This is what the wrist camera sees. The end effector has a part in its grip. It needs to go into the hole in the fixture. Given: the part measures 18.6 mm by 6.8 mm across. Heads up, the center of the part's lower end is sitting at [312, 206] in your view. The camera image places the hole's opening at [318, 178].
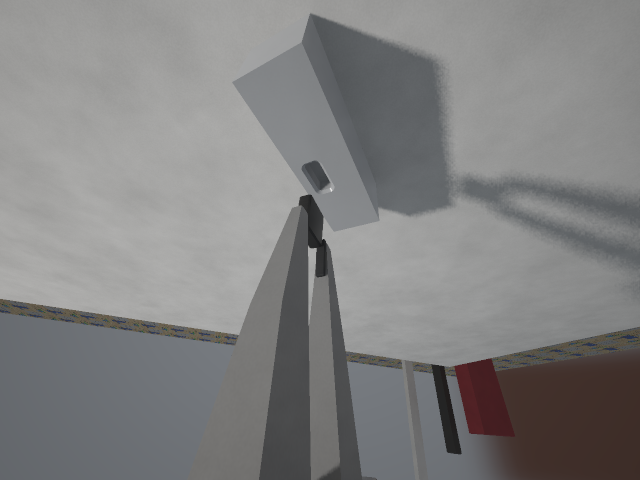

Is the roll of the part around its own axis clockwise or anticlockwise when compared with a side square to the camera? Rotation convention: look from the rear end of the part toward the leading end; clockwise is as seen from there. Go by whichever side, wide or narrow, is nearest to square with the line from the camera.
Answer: anticlockwise

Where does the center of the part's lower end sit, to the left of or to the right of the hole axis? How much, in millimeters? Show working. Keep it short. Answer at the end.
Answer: Leading end at [312, 206], hole at [318, 178]
Gap along the axis ≈ 21.4 mm
Pushed straight in, it lands at [315, 179]
Its miss has a component of 3.2 px to the left
Scale that way ≈ 1.75 px/mm
Offset = 3.2 / 1.75 = 1.8 mm
Answer: left, 1.8 mm

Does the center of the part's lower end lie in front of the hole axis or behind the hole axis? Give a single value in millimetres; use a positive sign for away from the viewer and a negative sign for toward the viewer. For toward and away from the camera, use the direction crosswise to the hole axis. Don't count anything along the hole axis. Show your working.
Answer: Leading end at [312, 206], hole at [318, 178]
Gap along the axis ≈ 21.4 mm
Pushed straight in, it lands at [315, 179]
Its miss has a component of 1.2 px away from the viewer
Scale that way ≈ 1.36 px/mm
Offset = 1.2 / 1.36 = 0.9 mm
Answer: 0.9

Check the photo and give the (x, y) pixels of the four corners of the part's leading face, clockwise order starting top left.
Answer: [301, 196], [310, 194], [322, 216], [314, 218]

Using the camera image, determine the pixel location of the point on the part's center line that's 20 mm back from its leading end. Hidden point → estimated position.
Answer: [308, 237]

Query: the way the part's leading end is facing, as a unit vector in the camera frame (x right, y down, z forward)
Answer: [0.07, -0.80, 0.60]

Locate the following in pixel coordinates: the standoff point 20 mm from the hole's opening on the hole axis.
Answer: [316, 203]

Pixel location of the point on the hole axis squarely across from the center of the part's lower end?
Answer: [315, 205]

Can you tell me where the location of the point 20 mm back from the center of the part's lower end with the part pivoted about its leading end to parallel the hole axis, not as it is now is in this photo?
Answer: [309, 237]

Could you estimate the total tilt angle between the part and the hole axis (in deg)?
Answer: 1 degree

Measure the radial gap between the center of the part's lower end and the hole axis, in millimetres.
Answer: 2.1 mm
